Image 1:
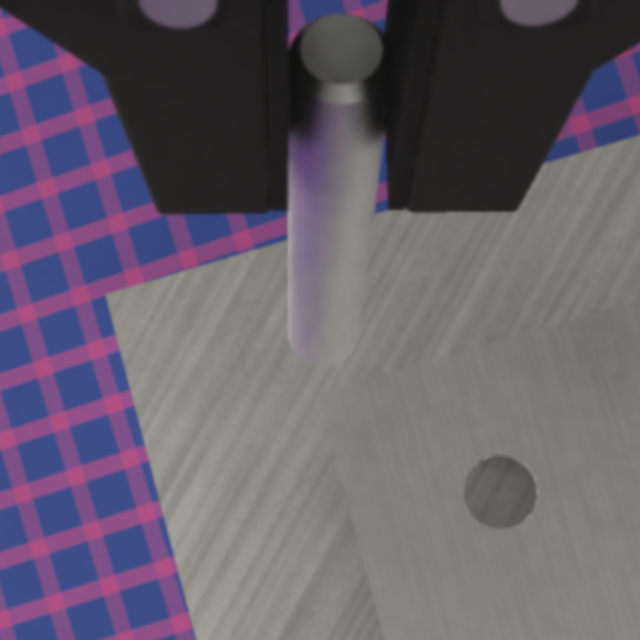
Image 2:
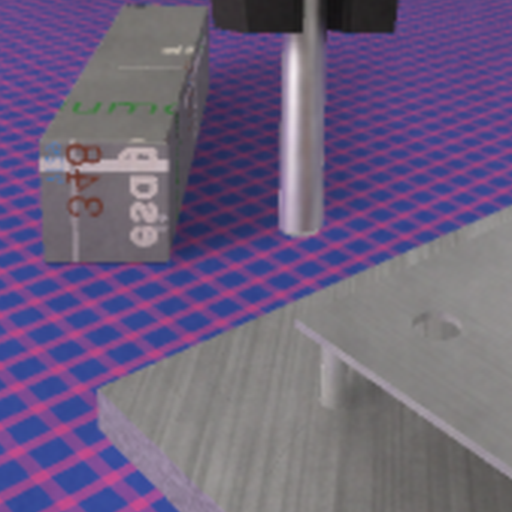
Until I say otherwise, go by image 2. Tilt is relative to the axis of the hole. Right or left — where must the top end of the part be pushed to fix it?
It must be pushed to the right.
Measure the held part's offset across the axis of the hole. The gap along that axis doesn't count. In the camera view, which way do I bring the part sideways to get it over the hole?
To the right
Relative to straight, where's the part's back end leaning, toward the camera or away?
It's leaning away from the camera.
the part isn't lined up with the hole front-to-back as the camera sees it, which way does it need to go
forward, toward the camera
